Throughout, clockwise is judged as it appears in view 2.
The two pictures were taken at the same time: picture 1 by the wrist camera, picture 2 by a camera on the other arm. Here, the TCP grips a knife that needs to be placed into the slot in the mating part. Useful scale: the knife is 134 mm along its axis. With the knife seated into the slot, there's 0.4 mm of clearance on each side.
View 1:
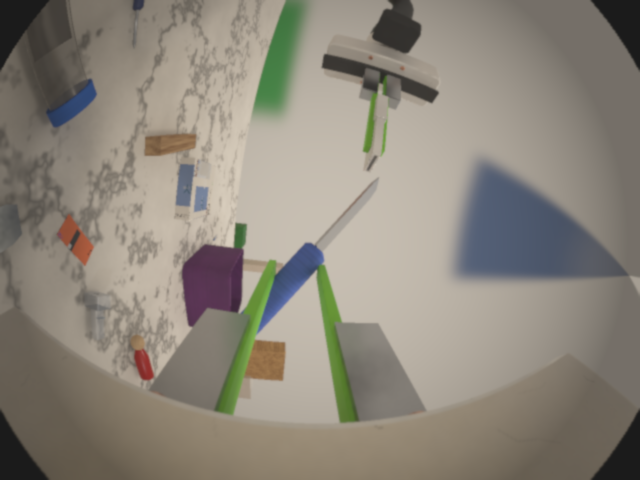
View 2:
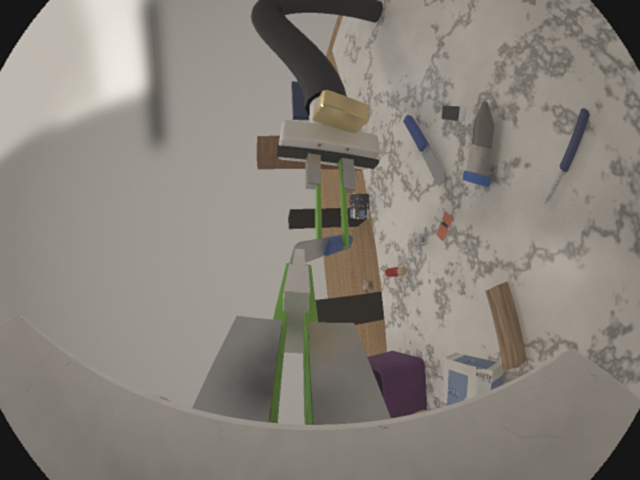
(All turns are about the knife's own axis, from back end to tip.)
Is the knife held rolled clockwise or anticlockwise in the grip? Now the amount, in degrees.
15° clockwise
